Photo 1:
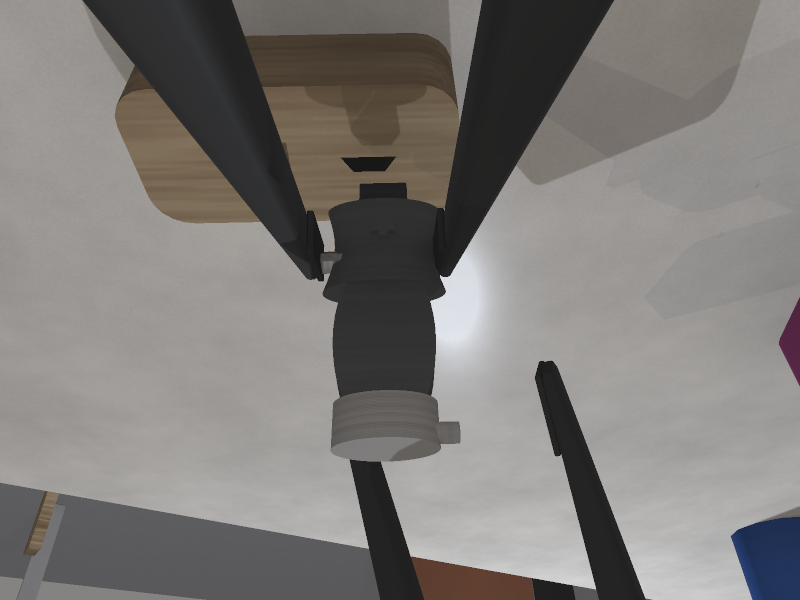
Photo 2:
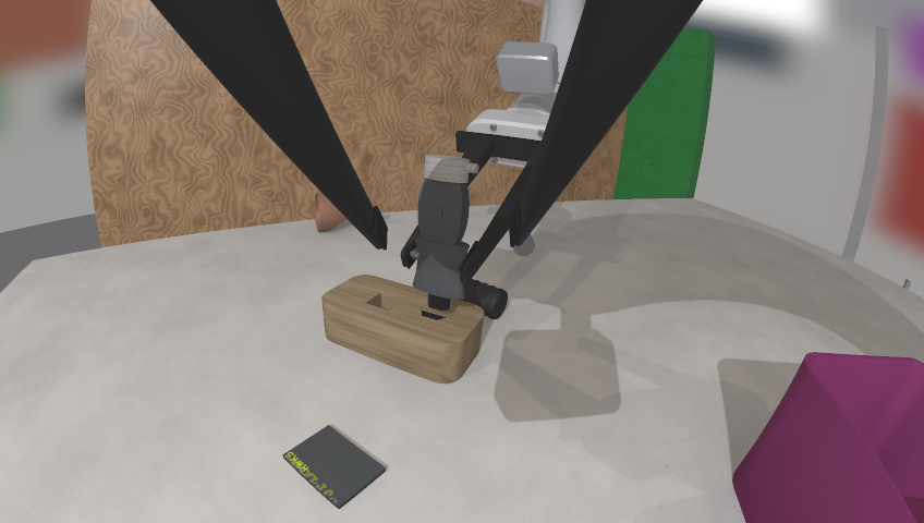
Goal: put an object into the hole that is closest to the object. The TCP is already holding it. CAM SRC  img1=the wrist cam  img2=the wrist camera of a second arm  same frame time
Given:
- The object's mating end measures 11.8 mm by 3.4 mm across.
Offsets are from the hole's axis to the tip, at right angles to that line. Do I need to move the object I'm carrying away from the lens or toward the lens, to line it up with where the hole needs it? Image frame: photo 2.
I need to move it away from the lens.
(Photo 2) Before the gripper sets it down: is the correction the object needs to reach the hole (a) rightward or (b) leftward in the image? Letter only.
b
